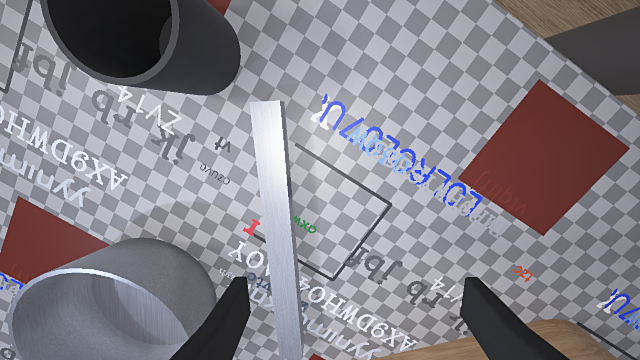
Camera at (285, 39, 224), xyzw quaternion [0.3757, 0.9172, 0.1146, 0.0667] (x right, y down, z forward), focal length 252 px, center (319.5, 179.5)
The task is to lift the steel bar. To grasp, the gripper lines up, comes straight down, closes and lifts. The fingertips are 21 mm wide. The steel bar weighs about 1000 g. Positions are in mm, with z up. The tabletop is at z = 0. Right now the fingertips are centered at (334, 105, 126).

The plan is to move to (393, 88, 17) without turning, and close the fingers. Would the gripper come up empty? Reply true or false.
false

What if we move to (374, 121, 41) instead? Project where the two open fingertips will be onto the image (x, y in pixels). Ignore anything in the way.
(264, 264) and (381, 264)

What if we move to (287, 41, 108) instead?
(222, 121) and (440, 116)

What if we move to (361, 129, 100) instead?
(263, 316) and (426, 317)

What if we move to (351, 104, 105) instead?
(241, 285) and (417, 286)

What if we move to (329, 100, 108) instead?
(260, 260) and (448, 260)

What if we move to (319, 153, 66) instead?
(339, 266) and (478, 266)

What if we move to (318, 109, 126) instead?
(279, 280) and (499, 281)
